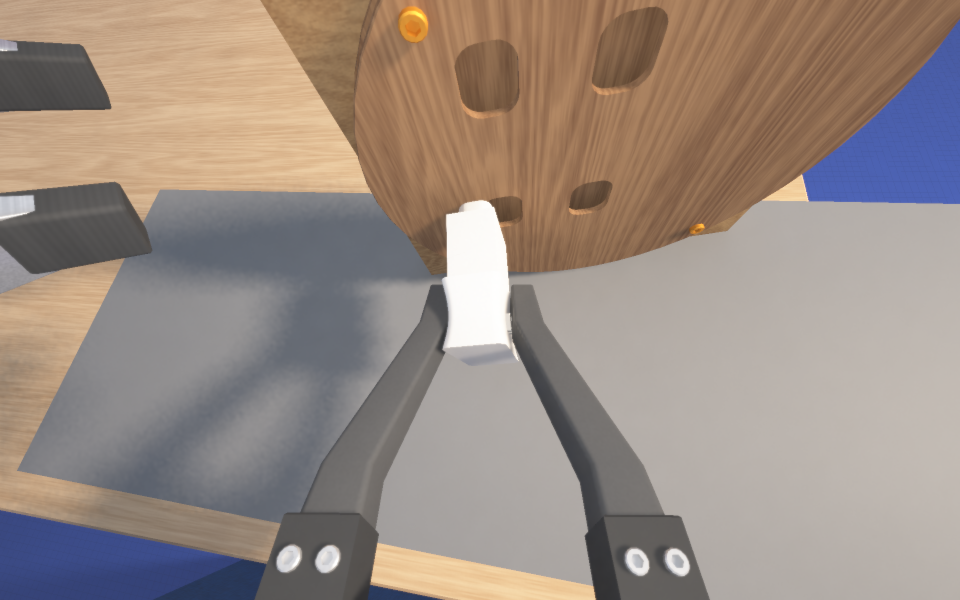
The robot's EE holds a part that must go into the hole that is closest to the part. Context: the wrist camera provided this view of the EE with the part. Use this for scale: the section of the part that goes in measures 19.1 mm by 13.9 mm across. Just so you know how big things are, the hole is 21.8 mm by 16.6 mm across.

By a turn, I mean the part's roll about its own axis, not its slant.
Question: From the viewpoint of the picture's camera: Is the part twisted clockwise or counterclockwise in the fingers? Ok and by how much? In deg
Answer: 12° counterclockwise
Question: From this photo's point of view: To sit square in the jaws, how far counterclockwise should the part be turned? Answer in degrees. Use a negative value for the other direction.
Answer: -12
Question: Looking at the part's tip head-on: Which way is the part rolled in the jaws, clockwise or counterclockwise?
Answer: Clockwise
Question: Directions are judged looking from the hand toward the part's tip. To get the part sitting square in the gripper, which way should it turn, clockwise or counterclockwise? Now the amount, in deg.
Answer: 12° clockwise
